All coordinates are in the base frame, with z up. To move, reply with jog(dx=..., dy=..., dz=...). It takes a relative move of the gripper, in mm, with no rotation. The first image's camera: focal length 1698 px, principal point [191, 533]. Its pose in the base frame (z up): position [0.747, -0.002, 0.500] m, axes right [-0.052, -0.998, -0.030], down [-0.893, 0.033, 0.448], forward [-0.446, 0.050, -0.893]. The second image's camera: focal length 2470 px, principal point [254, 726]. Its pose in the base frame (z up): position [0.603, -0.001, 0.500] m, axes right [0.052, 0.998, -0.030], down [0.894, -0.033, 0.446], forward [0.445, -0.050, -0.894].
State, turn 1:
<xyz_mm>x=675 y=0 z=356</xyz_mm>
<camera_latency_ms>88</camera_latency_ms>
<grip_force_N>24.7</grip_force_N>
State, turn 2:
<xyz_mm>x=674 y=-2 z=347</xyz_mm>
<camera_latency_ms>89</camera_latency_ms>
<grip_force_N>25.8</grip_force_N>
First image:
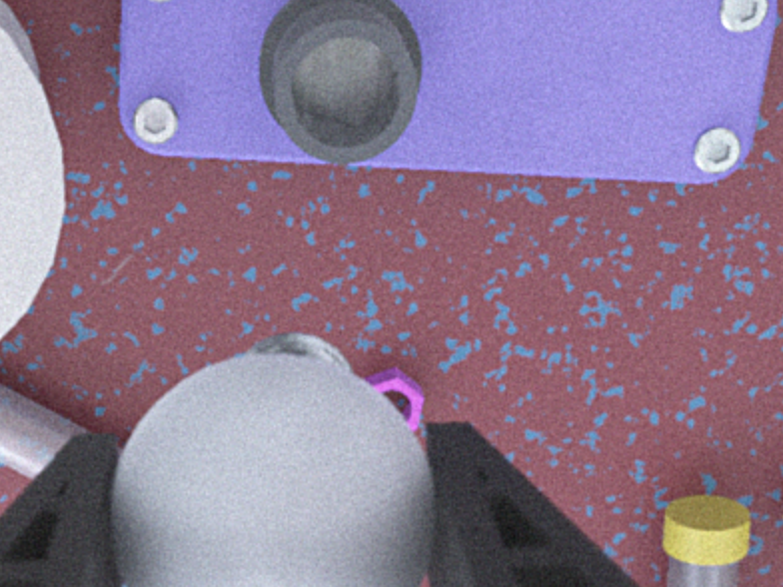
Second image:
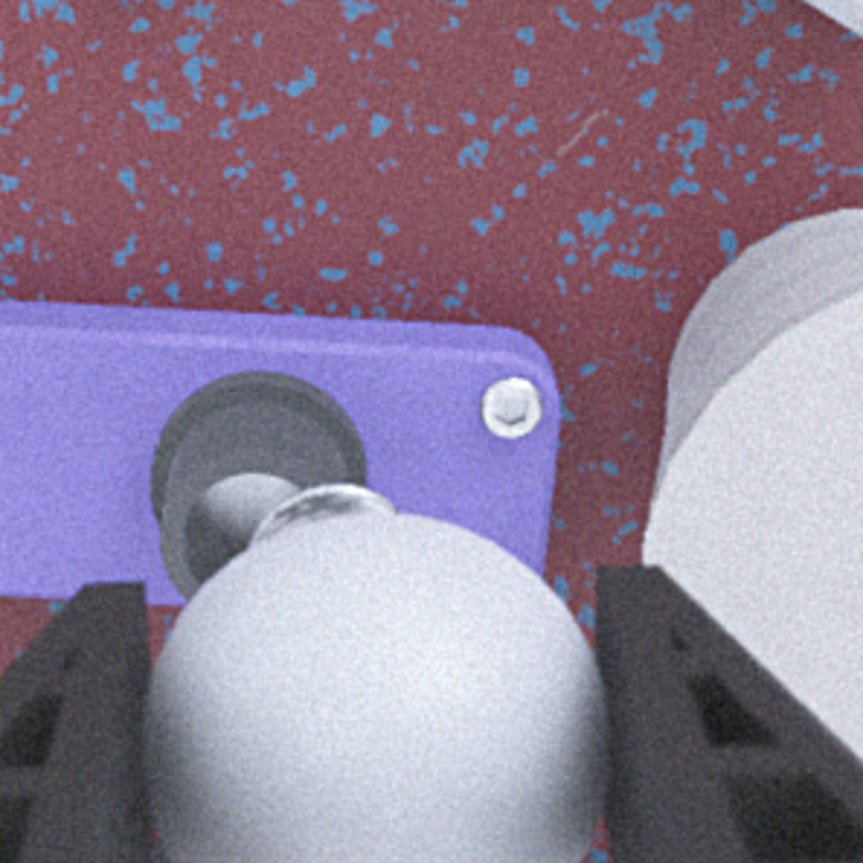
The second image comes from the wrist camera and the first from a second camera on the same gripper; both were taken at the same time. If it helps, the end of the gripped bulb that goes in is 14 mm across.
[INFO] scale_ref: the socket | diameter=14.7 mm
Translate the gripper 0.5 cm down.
jog(dx=0, dy=0, dz=-5)
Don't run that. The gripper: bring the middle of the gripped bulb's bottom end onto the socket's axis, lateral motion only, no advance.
jog(dx=20, dy=-9, dz=0)
